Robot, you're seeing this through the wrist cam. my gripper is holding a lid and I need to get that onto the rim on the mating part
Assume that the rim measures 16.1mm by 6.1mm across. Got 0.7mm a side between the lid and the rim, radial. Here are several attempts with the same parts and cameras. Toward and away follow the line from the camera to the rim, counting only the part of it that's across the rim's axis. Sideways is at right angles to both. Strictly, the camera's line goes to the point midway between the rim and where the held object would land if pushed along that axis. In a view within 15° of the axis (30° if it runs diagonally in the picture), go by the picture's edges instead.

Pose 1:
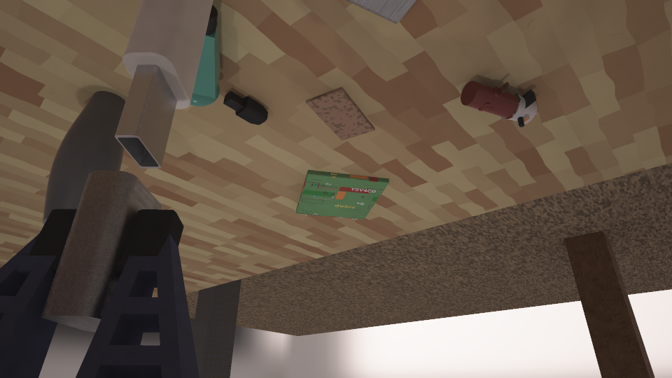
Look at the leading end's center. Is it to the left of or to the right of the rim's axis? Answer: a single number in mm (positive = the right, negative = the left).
0.0

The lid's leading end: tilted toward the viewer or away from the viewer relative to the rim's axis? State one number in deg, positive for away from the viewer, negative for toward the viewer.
0.0
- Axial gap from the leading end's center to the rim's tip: 11.5 mm

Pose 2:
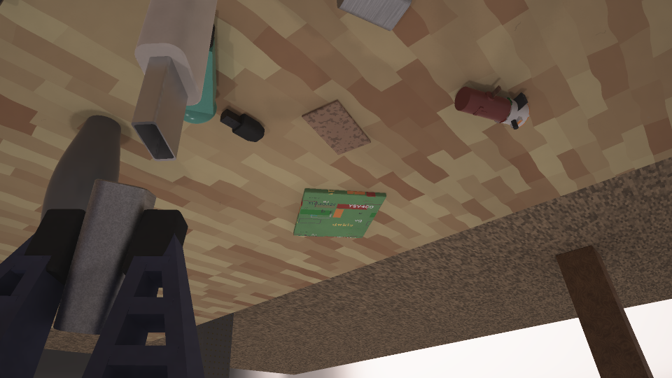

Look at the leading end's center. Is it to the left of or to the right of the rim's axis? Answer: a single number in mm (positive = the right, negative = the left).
-3.4

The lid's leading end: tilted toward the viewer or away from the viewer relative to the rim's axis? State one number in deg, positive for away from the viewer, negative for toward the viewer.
-25.6
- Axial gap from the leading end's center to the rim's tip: 12.4 mm

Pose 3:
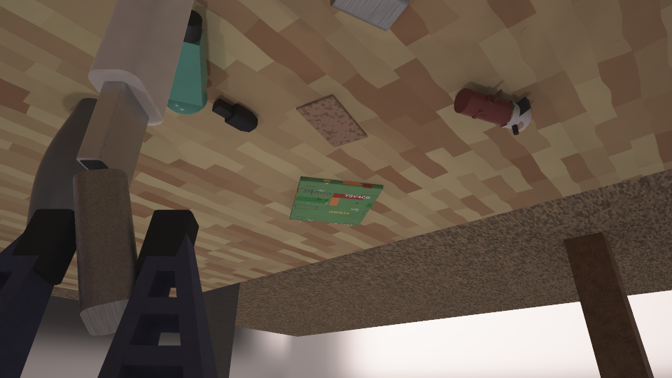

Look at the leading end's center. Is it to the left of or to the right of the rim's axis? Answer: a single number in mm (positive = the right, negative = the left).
1.0

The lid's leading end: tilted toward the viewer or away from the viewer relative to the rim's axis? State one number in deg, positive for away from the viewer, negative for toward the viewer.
10.9
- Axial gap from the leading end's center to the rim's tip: 4.1 mm
